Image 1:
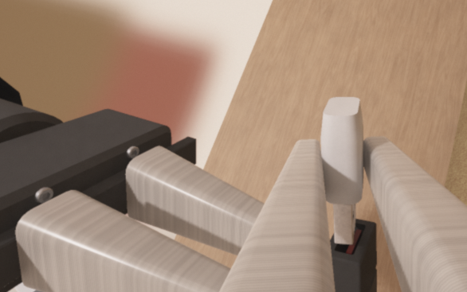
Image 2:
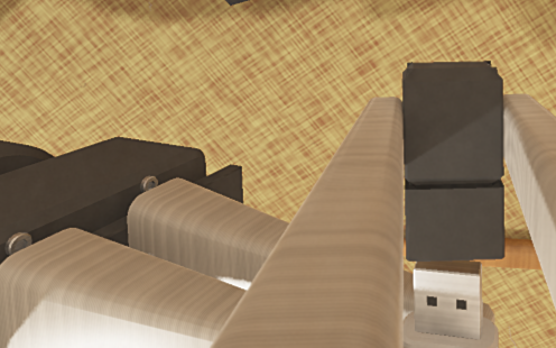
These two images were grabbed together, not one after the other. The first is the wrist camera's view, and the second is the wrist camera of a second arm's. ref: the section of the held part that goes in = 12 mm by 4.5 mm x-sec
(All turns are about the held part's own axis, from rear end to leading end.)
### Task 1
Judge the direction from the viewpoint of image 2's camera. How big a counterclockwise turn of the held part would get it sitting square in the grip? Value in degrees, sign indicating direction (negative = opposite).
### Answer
-11
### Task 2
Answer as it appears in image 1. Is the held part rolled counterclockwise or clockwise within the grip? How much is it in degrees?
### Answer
11 degrees clockwise
